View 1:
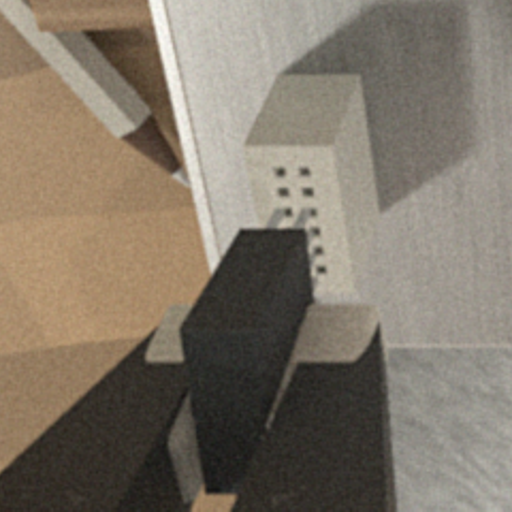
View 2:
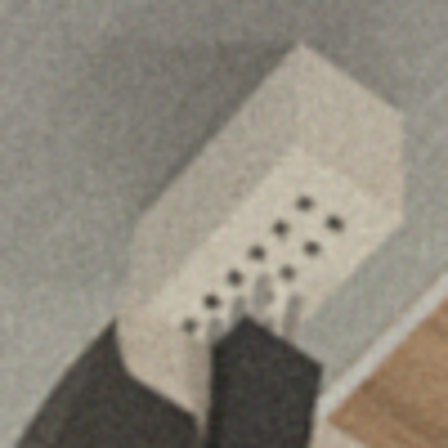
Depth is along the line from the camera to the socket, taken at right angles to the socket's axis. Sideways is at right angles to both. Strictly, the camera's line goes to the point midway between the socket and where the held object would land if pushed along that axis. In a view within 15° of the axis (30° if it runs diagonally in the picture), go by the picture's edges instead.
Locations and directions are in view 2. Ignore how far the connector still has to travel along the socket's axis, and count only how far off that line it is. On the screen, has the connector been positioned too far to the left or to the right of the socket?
It has been positioned too far to the left.

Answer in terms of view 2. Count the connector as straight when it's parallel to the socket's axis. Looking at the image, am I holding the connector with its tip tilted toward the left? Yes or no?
No

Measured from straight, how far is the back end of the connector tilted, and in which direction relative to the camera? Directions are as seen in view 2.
7°, away from the camera
